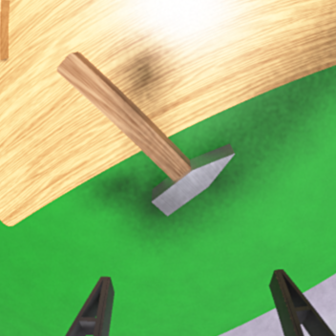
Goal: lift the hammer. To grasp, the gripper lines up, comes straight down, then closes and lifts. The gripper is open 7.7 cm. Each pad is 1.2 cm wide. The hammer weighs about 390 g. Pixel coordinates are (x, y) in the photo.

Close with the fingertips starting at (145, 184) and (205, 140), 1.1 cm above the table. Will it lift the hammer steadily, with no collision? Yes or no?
Yes
